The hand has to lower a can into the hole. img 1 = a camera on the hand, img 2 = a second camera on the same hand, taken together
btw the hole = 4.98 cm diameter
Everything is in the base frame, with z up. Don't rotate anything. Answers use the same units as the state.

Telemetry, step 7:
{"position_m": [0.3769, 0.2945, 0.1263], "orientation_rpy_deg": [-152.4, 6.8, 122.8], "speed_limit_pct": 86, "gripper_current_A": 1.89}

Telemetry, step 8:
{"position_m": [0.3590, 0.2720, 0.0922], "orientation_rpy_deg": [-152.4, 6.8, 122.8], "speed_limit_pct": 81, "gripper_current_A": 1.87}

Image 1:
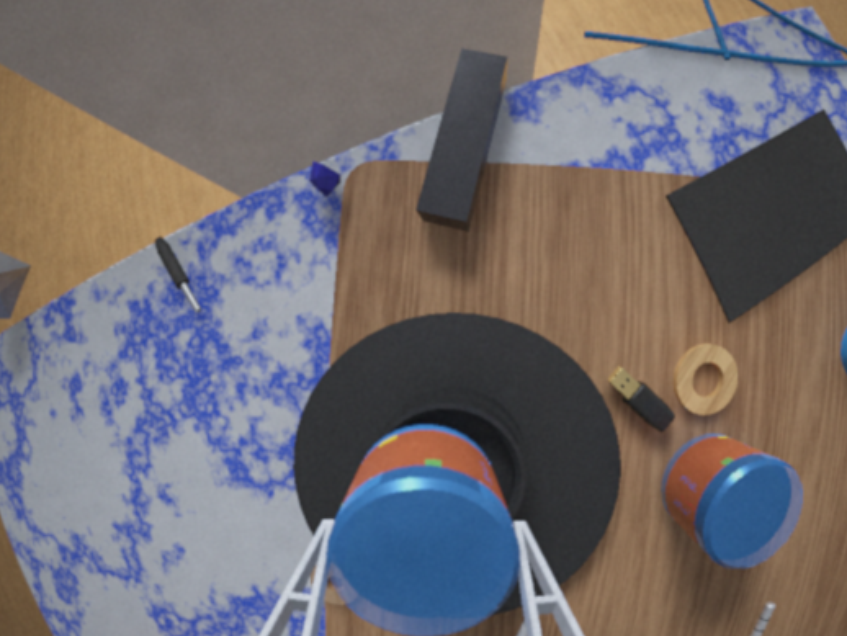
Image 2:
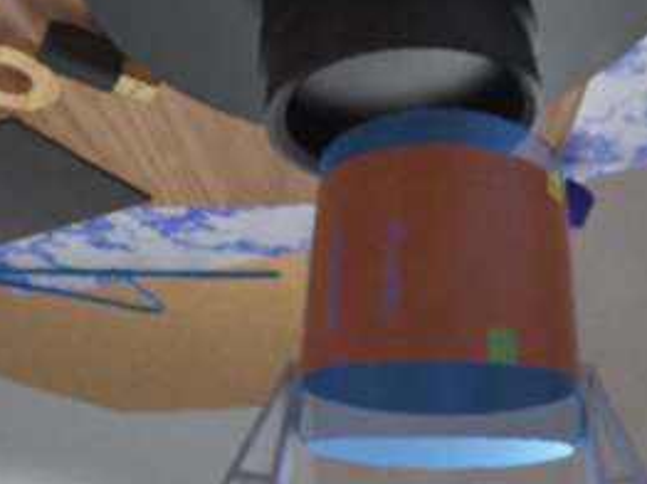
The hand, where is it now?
[0.3590, 0.2720, 0.0922]

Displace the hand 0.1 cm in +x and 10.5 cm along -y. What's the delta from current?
[0.0010, -0.1050, 0.0000]

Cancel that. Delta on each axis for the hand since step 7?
[-0.0179, -0.0225, -0.0341]
